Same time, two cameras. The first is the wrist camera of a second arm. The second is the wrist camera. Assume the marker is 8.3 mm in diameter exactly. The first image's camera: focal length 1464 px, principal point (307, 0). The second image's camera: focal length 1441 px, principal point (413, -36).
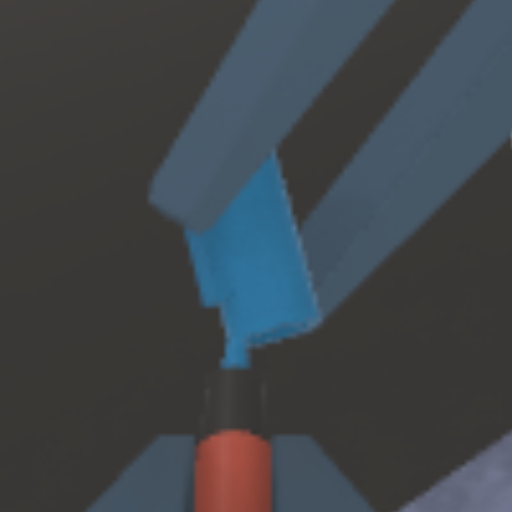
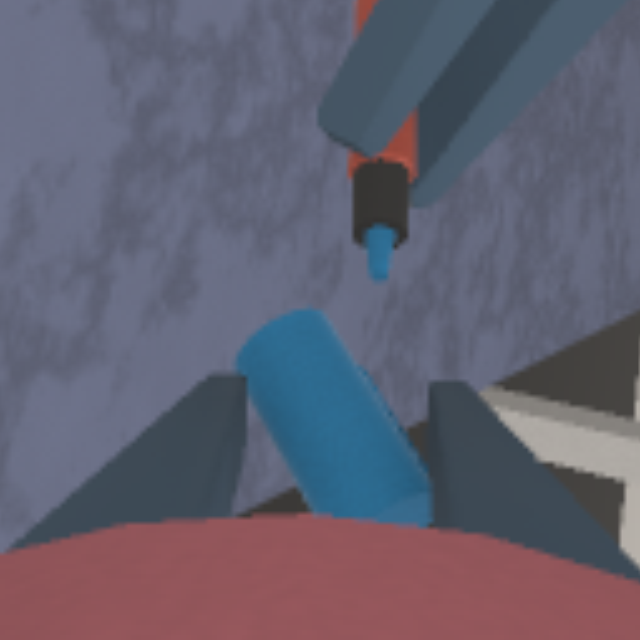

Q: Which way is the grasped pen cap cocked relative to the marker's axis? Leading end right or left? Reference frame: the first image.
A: Right
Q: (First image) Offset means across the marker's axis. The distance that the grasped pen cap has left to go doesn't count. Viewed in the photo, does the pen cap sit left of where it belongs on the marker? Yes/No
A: No
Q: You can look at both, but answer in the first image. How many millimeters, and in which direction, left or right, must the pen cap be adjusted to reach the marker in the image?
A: 5.4 mm, left
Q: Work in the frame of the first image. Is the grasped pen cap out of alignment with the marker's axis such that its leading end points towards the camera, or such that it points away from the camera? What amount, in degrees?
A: Away, 28.1°
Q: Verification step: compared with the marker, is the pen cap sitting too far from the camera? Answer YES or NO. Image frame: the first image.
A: YES
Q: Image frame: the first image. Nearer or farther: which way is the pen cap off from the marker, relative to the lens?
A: Farther
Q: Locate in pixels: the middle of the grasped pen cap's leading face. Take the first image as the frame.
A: (276, 334)
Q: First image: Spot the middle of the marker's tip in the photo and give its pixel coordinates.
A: (236, 342)
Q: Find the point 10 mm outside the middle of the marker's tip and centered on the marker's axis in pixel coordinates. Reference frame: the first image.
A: (237, 282)
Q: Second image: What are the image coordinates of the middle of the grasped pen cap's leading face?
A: (280, 343)
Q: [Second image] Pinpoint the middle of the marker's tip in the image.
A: (378, 276)
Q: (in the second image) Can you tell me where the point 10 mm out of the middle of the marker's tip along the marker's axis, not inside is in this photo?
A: (376, 344)
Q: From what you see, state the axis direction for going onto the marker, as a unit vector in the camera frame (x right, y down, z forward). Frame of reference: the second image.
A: [0.01, -0.71, 0.70]
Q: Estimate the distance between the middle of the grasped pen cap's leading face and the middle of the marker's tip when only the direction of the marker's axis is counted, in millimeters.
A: 9.6 mm
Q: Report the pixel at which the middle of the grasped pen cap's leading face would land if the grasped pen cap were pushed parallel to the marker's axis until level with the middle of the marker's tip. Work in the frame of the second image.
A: (285, 278)
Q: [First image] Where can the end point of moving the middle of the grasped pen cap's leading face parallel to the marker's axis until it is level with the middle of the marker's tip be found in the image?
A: (276, 391)
